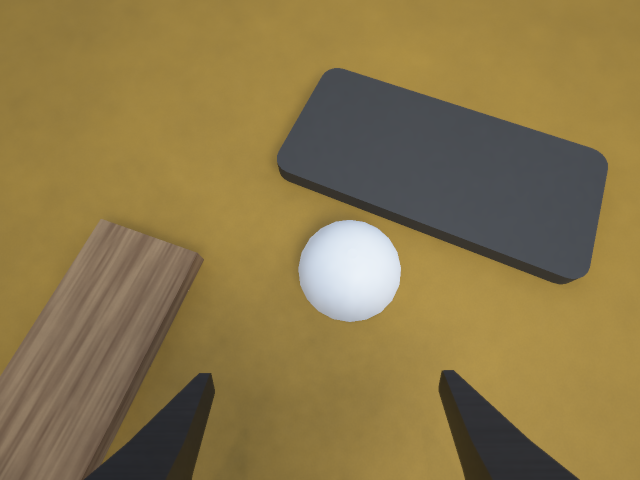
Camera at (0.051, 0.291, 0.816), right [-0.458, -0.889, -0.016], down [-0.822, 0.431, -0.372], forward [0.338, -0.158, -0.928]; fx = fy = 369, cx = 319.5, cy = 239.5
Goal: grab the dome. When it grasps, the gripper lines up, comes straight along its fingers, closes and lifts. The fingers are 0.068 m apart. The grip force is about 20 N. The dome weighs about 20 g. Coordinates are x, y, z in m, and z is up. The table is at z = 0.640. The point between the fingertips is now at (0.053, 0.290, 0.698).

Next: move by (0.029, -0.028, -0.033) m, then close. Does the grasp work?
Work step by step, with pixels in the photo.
Open fingertips: (272, 283) and (433, 281)
Their height above the table: 0.025 m
Way in: clear.
Between the pads: nothing. They close 0.002 m short of it.
Answer: No
